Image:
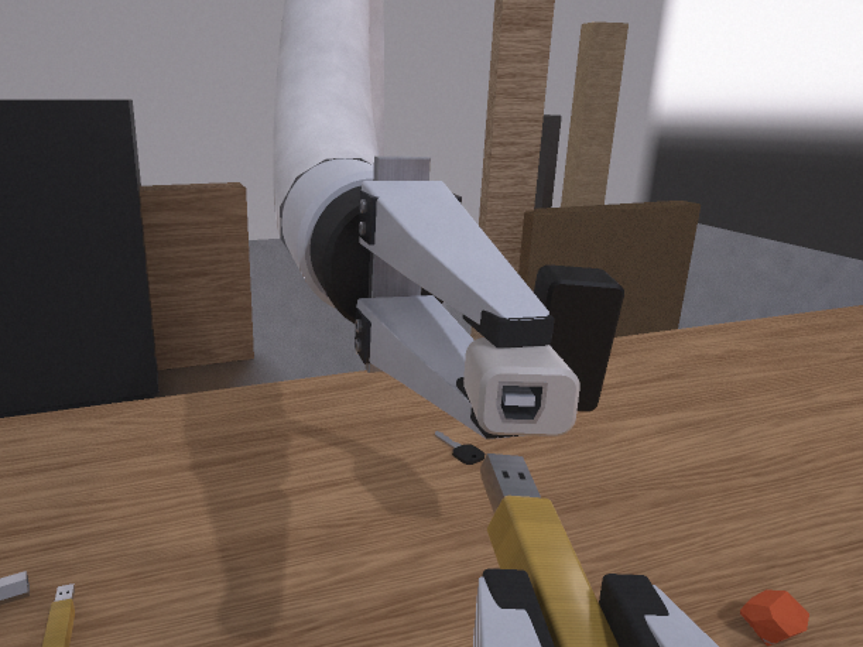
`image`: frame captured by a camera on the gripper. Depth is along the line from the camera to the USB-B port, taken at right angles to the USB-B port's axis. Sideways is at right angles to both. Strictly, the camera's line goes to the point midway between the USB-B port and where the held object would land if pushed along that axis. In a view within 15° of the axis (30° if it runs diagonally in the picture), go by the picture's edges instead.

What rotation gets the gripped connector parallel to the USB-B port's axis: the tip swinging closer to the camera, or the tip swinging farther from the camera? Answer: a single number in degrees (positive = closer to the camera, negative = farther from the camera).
-20
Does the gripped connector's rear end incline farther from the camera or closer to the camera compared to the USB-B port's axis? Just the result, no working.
farther
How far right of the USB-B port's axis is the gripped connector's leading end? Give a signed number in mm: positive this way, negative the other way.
-10
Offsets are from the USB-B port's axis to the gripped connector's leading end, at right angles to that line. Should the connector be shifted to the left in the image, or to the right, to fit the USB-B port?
It should be shifted to the right.
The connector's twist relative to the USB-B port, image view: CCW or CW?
CW
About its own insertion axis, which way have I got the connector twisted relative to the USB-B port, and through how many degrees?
Clockwise, through 11 degrees.
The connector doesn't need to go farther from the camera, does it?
No, it doesn't.
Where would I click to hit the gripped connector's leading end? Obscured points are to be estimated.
(498, 465)
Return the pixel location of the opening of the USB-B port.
(521, 402)
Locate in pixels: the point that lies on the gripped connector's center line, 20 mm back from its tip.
(532, 550)
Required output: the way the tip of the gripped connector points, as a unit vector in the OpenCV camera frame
[-0.09, -0.54, 0.84]
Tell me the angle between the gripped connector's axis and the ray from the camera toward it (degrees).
52
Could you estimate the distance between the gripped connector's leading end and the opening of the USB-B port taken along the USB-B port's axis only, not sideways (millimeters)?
7
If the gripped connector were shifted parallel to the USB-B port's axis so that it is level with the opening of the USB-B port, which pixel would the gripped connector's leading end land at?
(491, 448)
